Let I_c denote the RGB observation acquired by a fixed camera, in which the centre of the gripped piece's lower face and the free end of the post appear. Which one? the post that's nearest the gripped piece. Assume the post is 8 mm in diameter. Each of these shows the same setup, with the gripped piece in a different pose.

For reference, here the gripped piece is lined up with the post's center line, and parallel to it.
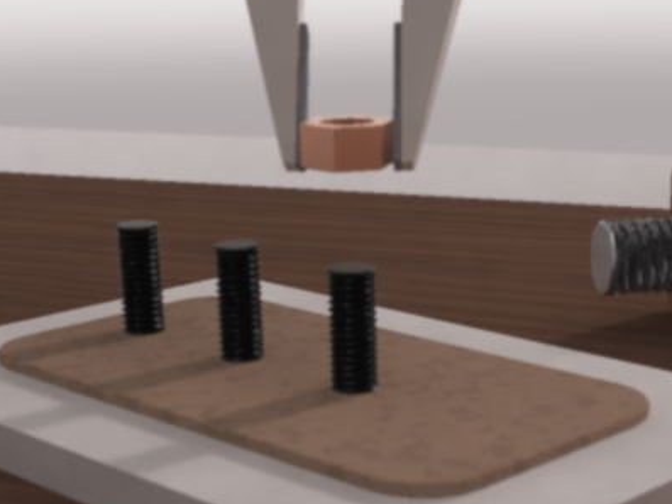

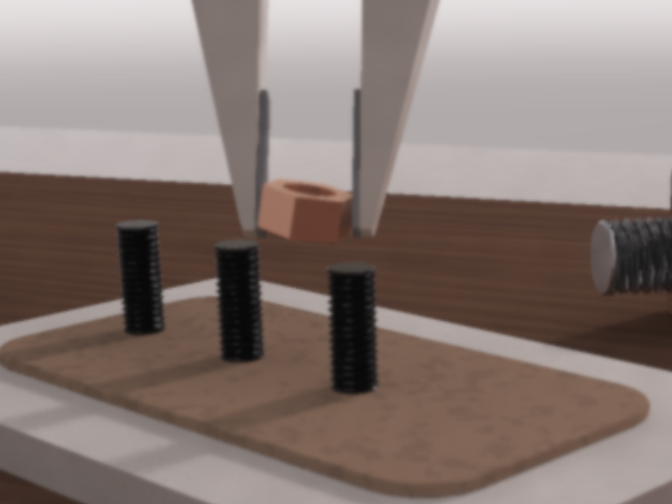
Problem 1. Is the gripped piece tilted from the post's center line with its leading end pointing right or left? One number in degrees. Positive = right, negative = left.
-10
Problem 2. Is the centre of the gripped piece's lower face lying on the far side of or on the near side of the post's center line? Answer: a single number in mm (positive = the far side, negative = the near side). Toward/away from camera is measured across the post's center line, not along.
-0.2
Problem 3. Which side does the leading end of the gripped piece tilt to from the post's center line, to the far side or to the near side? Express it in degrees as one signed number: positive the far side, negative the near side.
1
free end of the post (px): (351, 267)
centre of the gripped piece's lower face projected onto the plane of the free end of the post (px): (305, 268)

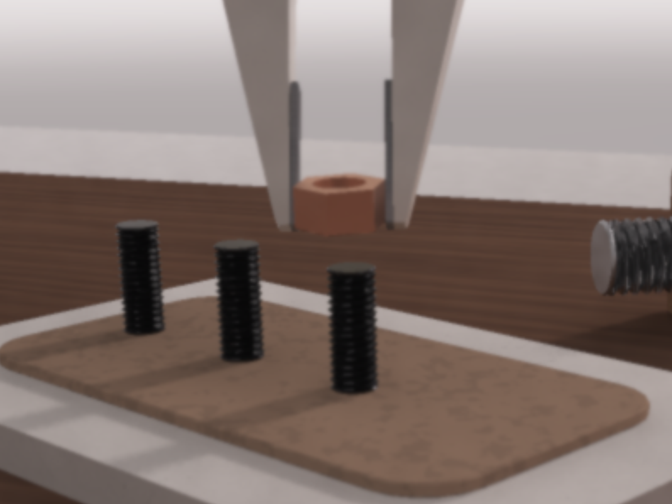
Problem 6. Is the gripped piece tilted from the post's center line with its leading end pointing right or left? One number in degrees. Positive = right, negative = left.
1
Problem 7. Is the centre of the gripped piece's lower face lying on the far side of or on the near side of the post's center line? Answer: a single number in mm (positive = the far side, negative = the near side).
0.1
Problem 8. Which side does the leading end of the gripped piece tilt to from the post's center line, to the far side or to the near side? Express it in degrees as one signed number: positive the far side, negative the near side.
3
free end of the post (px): (351, 267)
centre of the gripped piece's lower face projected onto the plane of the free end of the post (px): (342, 267)

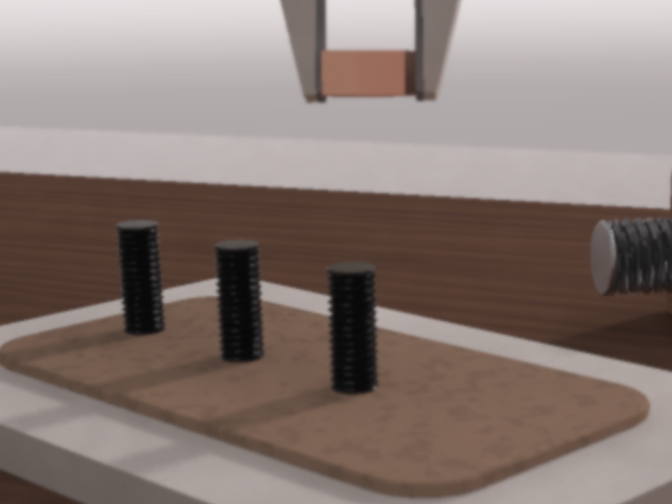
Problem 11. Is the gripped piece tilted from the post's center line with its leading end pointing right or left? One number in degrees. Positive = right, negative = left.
-1
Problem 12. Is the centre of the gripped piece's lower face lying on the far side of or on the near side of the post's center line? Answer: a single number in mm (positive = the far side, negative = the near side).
-0.4
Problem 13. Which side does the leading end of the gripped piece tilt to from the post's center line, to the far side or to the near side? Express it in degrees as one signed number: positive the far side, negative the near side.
-6
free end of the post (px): (351, 267)
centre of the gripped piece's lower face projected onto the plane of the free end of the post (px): (373, 267)

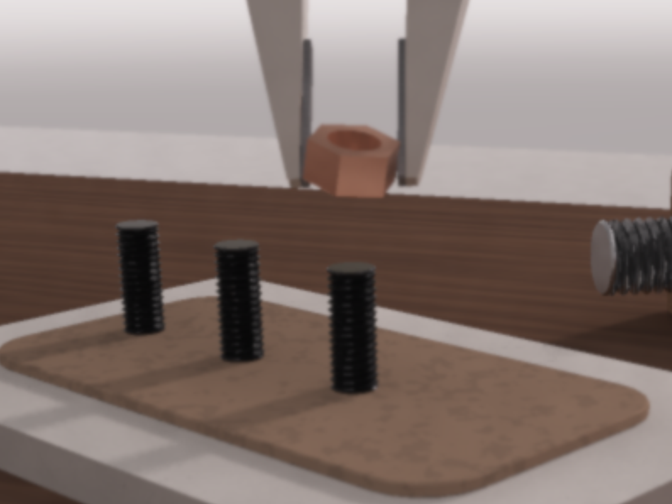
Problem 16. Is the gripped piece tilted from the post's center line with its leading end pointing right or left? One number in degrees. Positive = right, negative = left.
-8
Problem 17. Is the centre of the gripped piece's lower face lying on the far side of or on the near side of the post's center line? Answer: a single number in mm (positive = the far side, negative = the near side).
0.1
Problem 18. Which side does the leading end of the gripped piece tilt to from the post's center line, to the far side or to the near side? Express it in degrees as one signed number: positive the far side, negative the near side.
13
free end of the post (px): (351, 267)
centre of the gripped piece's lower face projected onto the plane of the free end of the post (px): (351, 266)

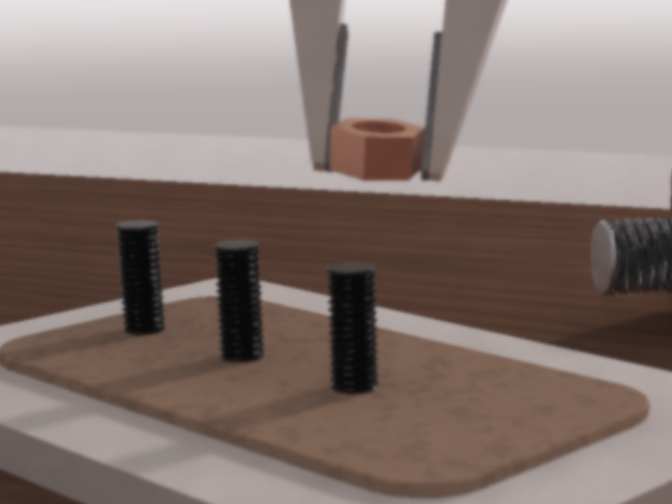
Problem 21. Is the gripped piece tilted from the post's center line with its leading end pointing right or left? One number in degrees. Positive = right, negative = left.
-4
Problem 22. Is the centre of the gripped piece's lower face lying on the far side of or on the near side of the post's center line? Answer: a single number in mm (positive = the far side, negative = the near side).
-1.0
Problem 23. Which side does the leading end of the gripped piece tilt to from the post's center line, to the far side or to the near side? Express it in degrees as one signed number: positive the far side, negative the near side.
5
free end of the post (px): (351, 267)
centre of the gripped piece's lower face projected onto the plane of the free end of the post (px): (378, 267)
